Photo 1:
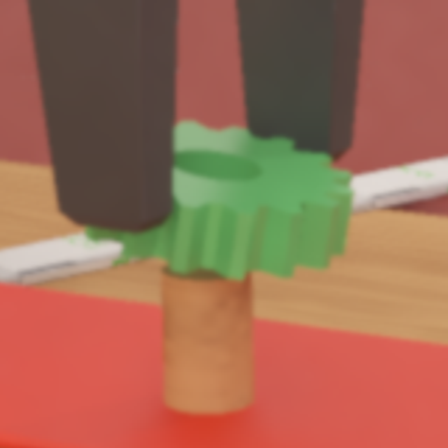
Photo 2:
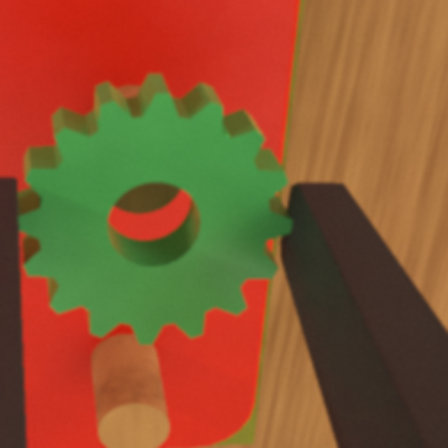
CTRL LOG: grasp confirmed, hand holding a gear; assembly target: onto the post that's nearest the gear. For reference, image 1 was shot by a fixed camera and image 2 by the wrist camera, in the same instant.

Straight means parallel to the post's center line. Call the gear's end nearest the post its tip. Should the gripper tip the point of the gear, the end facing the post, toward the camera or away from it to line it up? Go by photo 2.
Toward the camera
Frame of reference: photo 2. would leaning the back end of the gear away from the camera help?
yes
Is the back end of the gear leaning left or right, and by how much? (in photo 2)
Right, 2°
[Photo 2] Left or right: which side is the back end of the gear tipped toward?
Right
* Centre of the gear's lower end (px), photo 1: (206, 227)
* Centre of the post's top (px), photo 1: (206, 269)
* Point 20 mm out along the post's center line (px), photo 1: (202, 116)
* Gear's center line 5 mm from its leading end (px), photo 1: (211, 191)
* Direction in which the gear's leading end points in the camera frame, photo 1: [-0.13, 0.94, 0.32]
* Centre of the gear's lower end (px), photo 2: (146, 200)
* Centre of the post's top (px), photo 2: (142, 179)
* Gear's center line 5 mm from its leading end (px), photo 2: (150, 214)
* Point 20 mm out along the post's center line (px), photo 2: (159, 263)
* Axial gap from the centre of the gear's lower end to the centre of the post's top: 5 mm
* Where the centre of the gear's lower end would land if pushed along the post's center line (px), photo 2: (142, 178)
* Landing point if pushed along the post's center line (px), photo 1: (207, 269)
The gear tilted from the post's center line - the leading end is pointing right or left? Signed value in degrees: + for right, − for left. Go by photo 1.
-9
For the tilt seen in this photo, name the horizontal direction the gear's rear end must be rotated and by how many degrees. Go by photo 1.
Left, 9°
